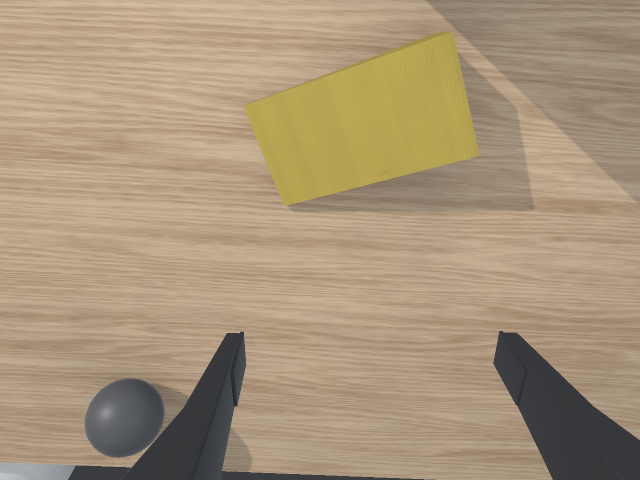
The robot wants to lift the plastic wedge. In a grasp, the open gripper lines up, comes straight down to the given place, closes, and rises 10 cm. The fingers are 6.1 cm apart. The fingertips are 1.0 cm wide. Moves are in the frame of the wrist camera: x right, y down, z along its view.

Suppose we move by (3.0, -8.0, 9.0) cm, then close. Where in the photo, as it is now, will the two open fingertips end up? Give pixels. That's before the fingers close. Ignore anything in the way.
(347, 117) and (485, 117)

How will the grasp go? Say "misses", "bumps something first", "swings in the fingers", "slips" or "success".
bumps something first

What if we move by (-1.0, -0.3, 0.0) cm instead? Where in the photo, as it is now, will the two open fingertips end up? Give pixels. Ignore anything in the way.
(205, 335) and (456, 334)

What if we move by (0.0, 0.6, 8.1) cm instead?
(277, 316) and (421, 316)

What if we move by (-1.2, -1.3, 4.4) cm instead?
(230, 279) and (410, 279)

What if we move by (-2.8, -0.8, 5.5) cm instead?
(192, 290) and (359, 290)

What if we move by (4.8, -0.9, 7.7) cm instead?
(391, 281) and (537, 281)

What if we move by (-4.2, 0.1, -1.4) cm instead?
(36, 367) and (323, 366)
